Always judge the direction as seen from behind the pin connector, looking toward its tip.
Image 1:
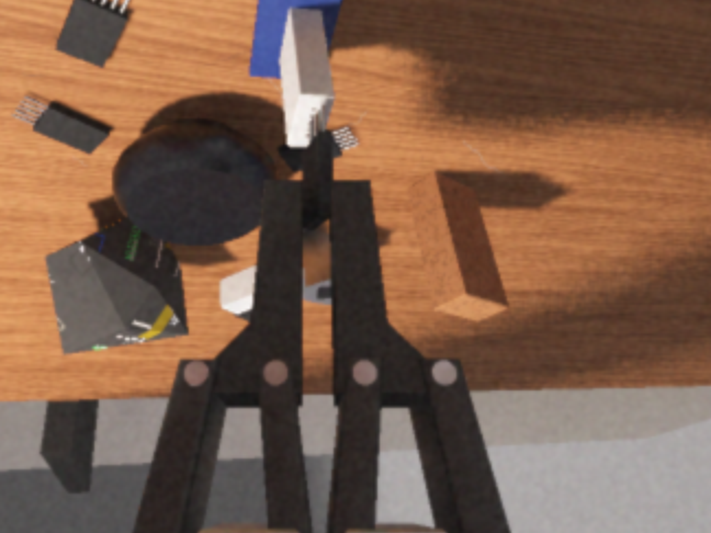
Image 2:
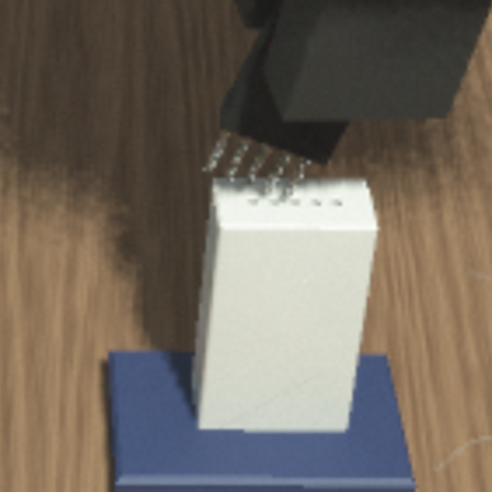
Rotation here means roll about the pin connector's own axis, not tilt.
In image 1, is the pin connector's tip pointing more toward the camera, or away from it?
away
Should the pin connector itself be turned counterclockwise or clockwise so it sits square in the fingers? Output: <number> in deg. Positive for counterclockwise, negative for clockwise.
+17
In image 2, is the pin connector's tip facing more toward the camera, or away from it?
away
